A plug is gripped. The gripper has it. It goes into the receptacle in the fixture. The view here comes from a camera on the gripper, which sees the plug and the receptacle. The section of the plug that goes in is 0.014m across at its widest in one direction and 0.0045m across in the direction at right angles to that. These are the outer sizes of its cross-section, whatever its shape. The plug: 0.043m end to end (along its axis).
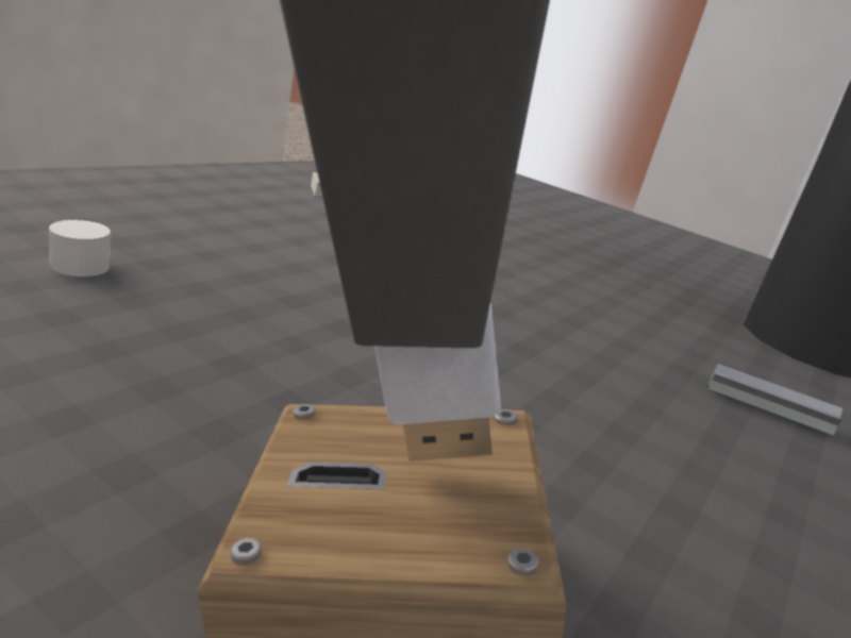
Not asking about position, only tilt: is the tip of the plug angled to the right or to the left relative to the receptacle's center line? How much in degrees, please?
Right, 8°
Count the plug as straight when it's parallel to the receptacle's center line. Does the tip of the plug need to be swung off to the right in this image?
No.
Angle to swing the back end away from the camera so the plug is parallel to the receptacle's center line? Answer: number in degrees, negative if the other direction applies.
+1
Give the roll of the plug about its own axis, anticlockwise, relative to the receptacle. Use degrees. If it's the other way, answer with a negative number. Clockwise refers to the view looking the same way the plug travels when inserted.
0
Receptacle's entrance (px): (338, 475)
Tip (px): (450, 451)
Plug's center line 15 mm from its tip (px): (440, 374)
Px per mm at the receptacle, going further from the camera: 3.5
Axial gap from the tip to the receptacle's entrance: 5 mm
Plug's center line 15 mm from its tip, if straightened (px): (452, 372)
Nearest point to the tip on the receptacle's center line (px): (337, 450)
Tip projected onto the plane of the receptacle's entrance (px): (450, 475)
